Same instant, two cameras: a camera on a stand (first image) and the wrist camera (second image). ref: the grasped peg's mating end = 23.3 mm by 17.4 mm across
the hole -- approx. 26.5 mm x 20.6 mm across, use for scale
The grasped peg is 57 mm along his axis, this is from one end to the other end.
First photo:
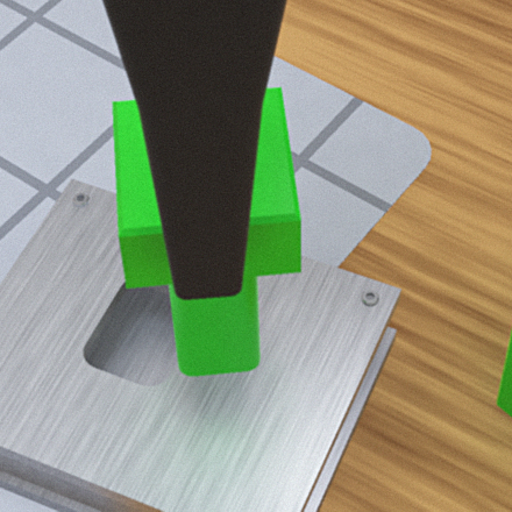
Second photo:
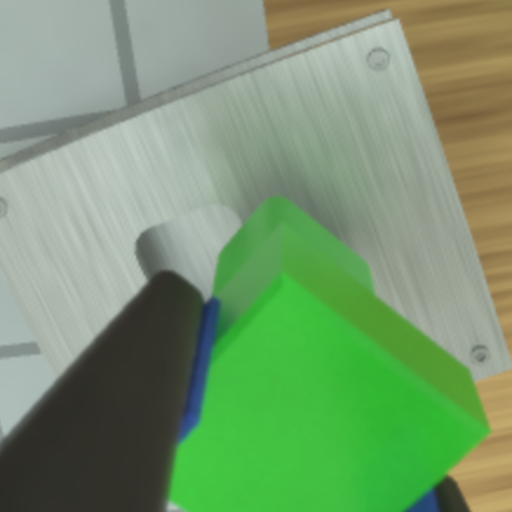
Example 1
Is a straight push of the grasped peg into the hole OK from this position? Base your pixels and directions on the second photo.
No. Twist the grasped peg 29° clockwise, as seen from its rear end. Move the grasped peg 15 mm left and 9 mm away from the camera. Then slide it straight in.
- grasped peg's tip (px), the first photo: x=216, y=327
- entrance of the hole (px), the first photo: x=144, y=329
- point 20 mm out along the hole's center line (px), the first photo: x=138, y=275
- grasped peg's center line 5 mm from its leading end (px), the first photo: x=215, y=314
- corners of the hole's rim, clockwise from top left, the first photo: x=129, y=271, x=211, y=300, x=160, y=392, x=75, y=360
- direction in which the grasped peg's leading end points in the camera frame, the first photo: [0.03, 0.64, 0.77]
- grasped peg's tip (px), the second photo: x=294, y=267
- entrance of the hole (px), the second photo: x=205, y=280
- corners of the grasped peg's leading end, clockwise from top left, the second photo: x=274, y=188, x=378, y=271, x=313, y=340, x=209, y=263
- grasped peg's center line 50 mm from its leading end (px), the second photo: x=299, y=423
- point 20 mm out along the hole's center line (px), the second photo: x=195, y=326
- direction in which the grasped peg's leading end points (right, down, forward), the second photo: [-0.08, -0.41, 0.91]
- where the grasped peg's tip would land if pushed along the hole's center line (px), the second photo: x=294, y=246
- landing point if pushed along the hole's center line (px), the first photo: x=217, y=354

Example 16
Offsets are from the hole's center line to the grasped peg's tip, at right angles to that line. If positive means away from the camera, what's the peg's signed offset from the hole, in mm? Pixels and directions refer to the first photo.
-8 mm

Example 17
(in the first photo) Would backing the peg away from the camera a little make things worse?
No
